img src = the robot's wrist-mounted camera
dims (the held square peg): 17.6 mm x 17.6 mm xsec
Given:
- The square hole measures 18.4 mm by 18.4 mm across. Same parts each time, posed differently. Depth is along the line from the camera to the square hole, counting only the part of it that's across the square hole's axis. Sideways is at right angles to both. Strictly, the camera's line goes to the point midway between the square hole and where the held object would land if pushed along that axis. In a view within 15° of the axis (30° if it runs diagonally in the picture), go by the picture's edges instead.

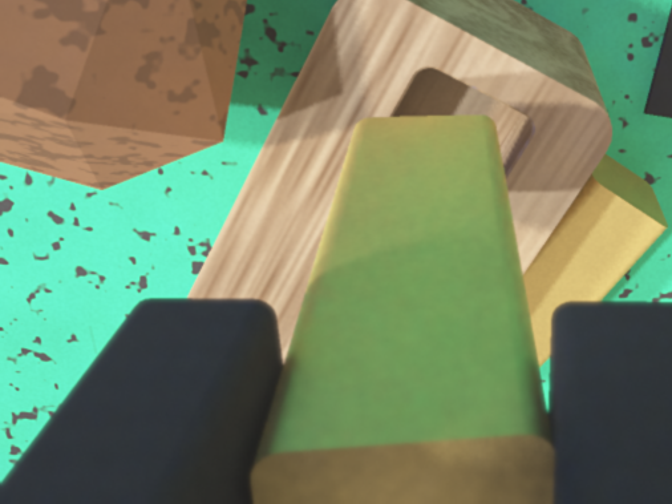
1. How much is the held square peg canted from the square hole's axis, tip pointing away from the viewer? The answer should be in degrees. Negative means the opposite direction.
2

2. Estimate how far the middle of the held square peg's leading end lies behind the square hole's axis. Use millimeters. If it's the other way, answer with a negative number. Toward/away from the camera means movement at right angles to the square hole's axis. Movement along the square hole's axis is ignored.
0

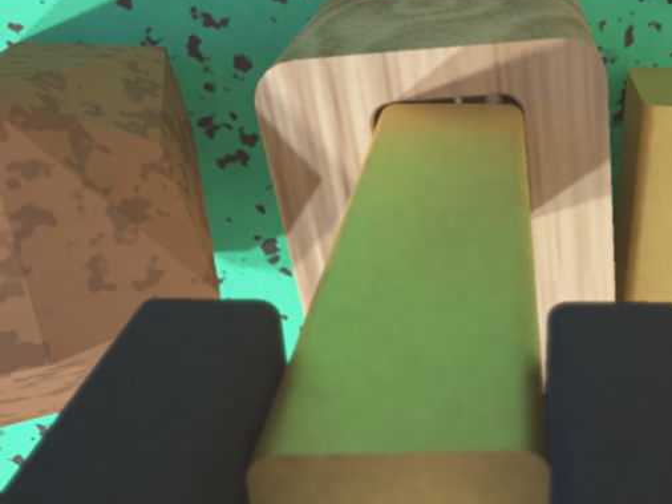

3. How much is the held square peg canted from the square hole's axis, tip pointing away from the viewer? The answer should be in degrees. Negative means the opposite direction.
0

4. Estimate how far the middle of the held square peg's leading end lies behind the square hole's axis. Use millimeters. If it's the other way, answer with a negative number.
0

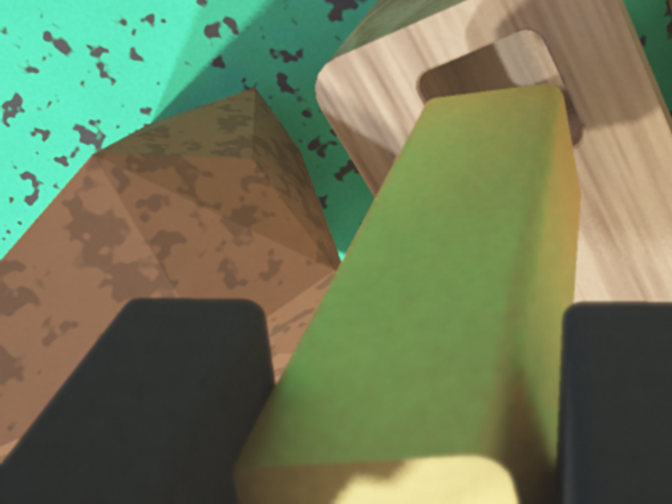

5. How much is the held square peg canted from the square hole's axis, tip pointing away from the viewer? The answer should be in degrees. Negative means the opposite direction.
-2

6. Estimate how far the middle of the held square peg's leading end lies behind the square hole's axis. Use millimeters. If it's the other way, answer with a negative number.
1

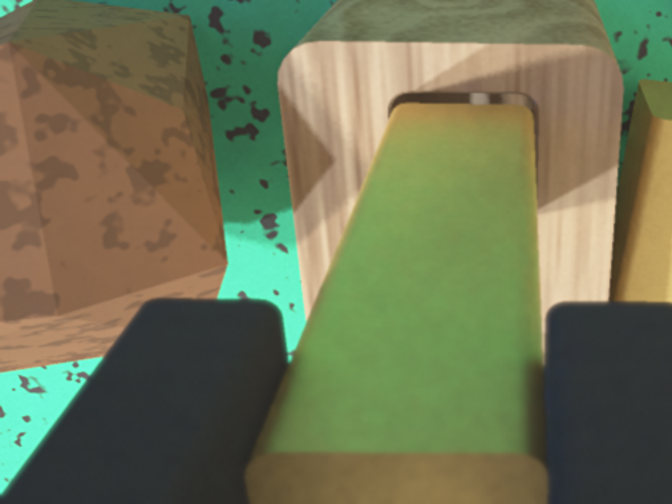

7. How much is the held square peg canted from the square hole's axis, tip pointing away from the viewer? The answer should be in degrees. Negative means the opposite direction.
0

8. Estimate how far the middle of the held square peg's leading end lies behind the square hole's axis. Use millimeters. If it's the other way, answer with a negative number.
0

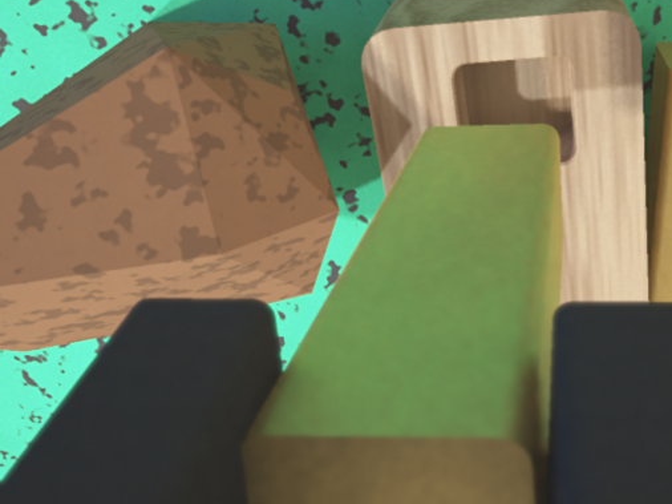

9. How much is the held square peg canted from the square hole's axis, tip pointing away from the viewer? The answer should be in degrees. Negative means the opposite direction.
4

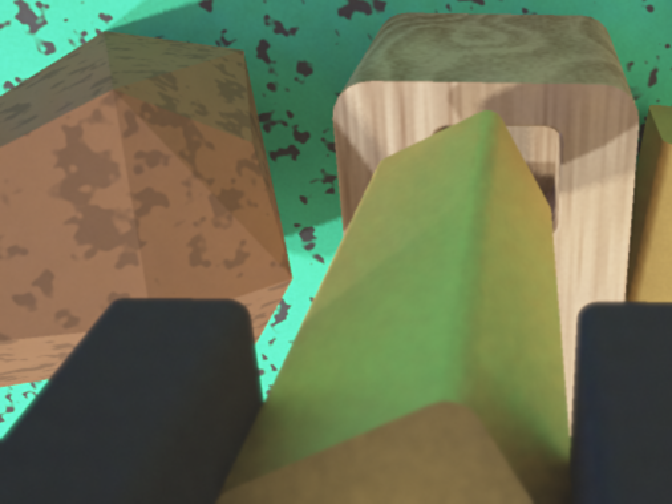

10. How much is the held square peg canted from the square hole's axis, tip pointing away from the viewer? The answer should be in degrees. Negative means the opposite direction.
5

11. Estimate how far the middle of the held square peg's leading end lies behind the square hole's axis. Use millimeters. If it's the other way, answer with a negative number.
-5

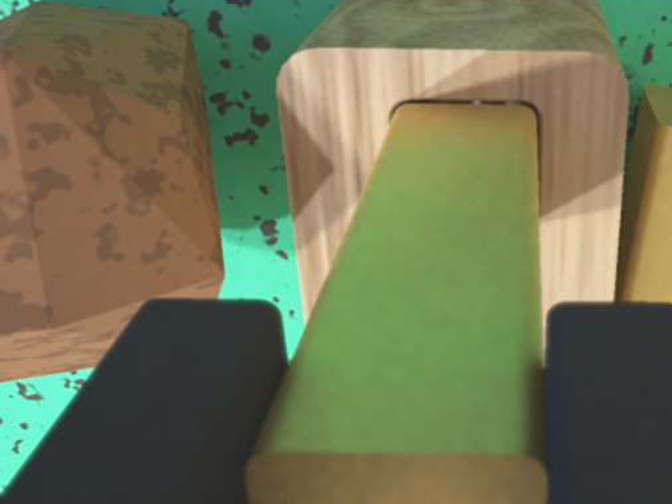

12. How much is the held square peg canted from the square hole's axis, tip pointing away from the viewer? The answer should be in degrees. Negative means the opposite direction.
0

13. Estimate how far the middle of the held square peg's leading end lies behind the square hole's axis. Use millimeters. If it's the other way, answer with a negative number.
0

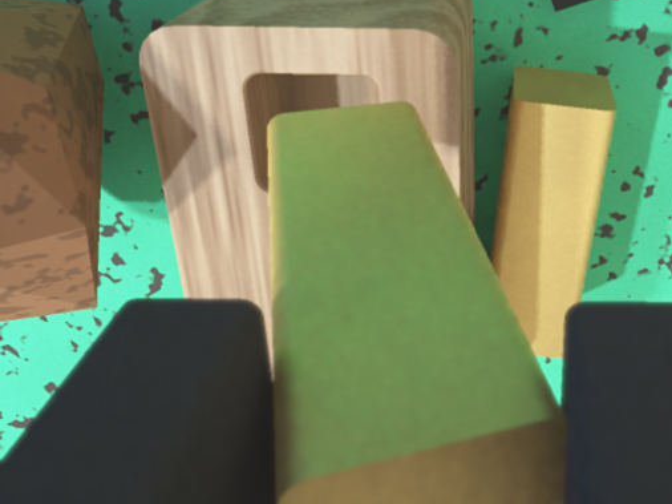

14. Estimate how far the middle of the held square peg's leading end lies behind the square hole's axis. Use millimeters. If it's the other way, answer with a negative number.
-5
